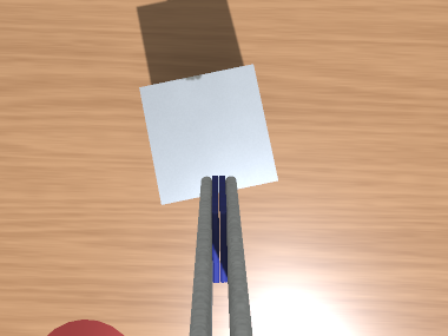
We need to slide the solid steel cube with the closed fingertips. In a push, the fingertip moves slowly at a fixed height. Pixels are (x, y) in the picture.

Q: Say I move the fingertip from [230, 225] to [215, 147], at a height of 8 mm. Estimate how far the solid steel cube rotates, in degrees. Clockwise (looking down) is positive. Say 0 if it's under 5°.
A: 0
